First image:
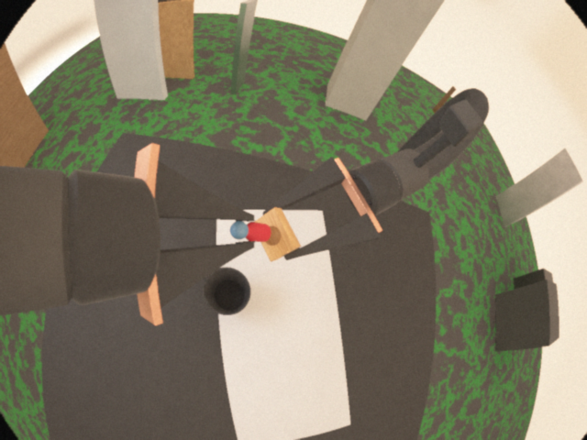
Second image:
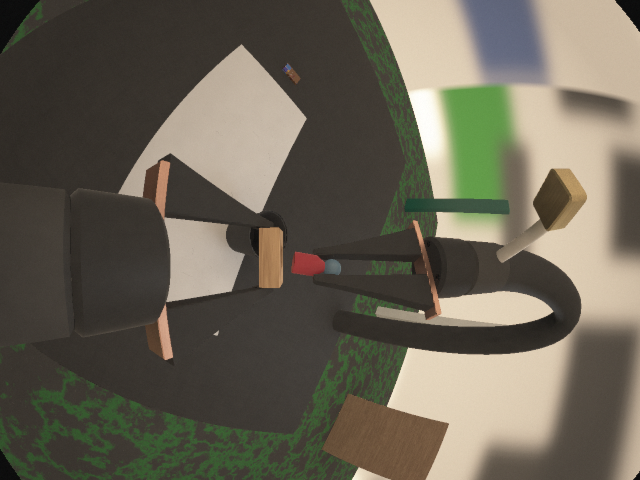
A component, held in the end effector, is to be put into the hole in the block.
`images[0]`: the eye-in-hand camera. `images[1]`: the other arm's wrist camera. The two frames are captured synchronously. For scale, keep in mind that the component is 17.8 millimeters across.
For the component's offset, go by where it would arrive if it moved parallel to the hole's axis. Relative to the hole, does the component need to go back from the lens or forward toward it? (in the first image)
Forward toward the lens, 3 mm.

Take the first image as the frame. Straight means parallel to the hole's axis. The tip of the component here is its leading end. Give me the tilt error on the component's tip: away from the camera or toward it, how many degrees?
Toward the camera, 10°

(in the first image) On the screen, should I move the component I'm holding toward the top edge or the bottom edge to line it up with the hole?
bottom

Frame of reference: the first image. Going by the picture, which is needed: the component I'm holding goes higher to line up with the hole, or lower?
lower

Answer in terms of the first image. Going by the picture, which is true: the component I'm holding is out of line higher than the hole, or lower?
higher

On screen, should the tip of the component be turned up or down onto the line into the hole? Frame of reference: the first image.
up

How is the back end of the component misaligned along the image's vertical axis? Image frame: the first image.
Tilted up

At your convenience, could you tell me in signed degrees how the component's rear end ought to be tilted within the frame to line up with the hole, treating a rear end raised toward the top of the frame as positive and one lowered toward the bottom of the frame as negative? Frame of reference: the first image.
-6°
